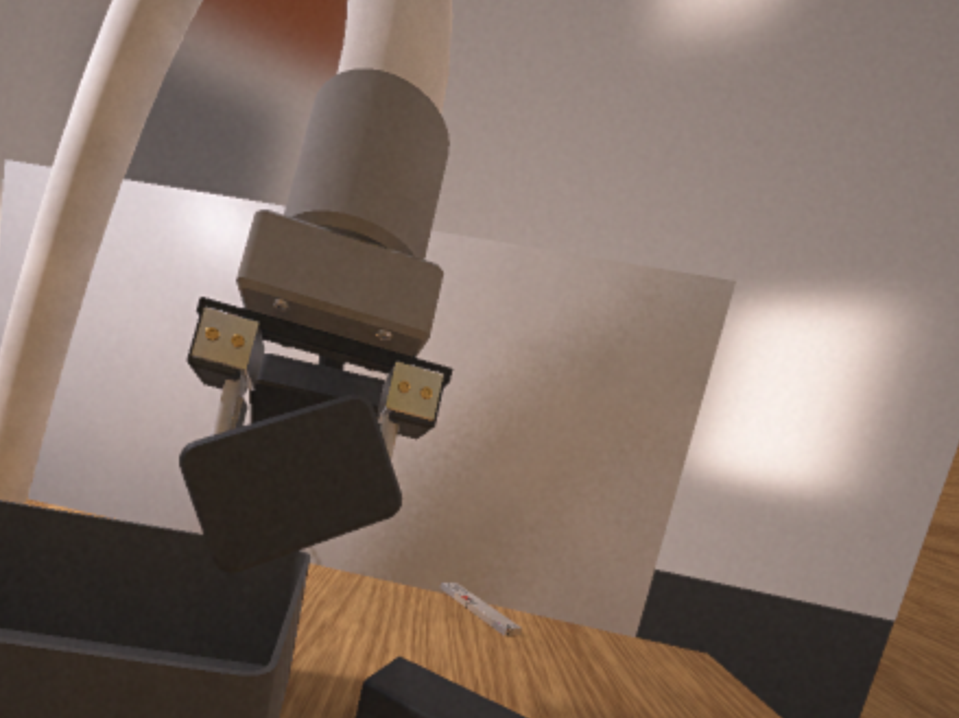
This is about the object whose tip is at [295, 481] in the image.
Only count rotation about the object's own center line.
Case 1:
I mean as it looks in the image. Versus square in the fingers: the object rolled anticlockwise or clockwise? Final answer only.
anticlockwise

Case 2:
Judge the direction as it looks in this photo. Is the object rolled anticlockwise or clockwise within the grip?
anticlockwise

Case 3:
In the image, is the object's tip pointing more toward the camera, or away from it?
toward

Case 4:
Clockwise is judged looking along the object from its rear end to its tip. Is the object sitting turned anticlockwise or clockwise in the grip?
clockwise

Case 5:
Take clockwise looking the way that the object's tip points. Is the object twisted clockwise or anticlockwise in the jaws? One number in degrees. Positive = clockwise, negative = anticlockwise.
32
